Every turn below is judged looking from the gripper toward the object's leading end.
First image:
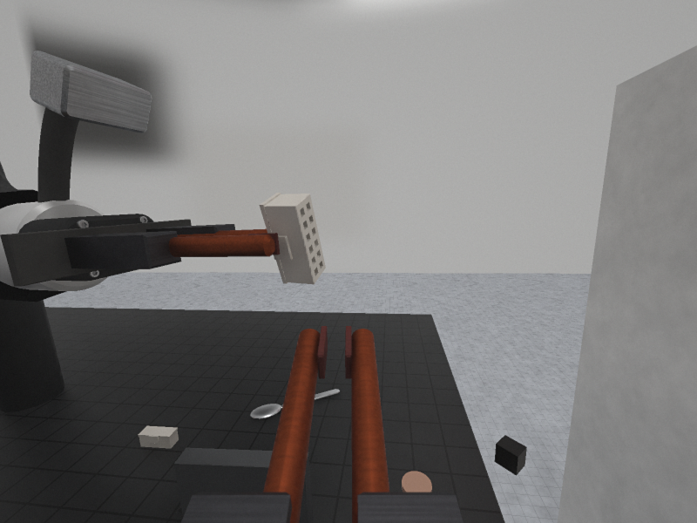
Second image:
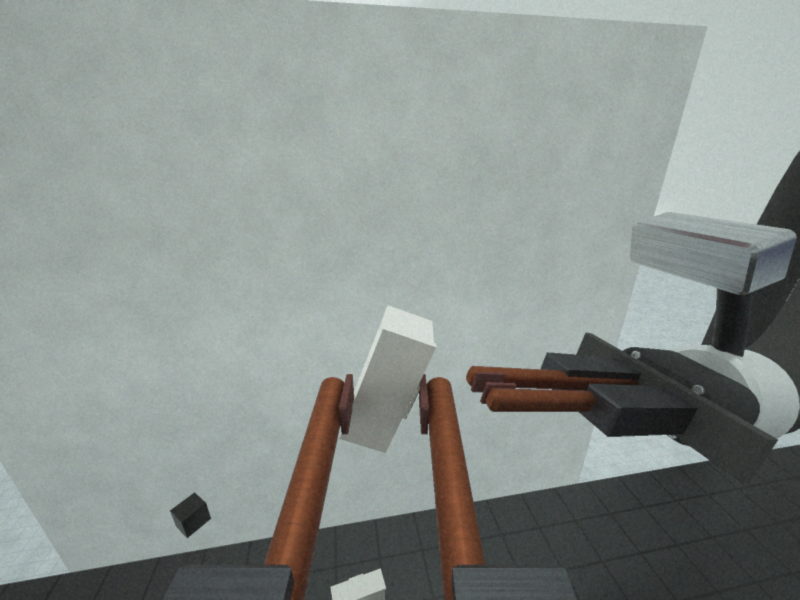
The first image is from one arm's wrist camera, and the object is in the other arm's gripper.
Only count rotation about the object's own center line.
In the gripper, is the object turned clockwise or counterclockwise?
Clockwise

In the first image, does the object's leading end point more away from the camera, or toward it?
Toward

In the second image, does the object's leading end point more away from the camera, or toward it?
Away
